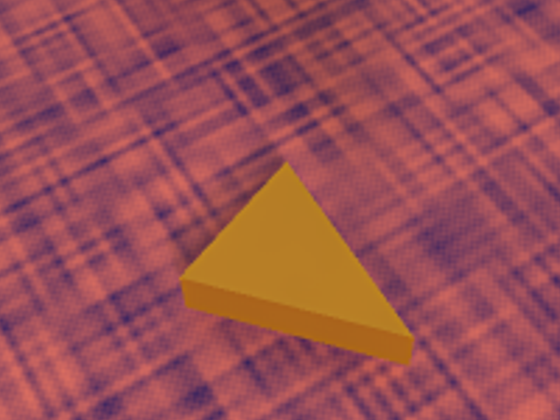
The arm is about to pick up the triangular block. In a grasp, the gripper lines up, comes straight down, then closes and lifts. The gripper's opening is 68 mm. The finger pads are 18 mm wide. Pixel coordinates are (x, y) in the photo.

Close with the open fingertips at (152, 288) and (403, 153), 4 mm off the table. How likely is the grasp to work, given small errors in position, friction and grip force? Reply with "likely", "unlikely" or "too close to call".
too close to call
